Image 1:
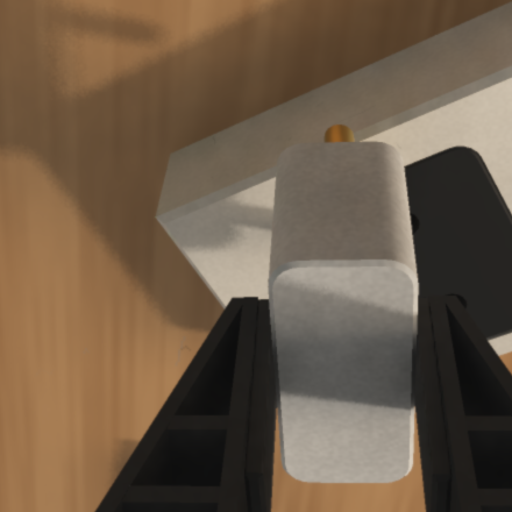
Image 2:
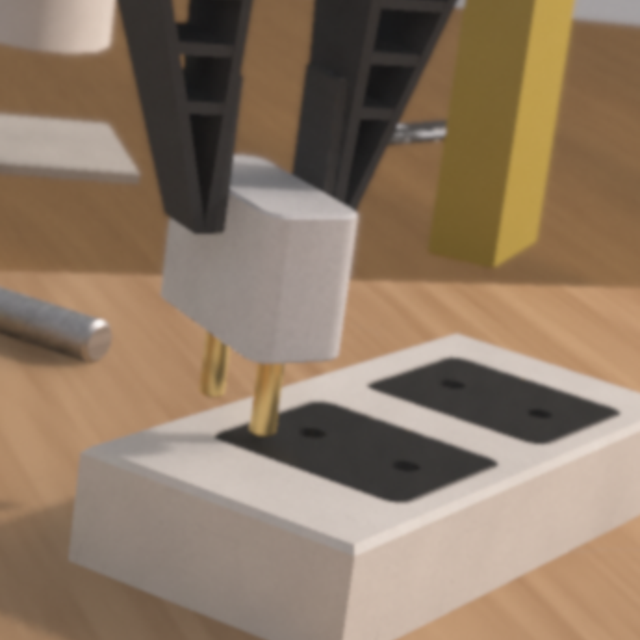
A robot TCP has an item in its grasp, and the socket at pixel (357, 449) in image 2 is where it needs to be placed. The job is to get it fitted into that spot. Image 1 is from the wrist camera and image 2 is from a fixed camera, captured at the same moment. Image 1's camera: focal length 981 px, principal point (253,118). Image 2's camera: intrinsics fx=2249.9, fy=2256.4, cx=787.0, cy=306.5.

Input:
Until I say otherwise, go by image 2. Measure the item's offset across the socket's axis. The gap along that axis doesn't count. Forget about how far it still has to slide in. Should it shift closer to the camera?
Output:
Yes
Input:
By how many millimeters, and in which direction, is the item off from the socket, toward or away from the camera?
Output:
7.6 mm away from the camera
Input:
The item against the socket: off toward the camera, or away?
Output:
away
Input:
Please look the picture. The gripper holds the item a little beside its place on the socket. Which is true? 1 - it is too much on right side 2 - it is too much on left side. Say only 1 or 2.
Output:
2
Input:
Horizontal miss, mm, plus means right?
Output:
-20.5 mm
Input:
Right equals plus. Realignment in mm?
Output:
20.5 mm
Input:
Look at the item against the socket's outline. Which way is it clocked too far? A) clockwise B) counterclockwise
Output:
A
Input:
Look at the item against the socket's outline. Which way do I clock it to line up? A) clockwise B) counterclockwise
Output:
B
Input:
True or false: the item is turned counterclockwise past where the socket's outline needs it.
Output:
False
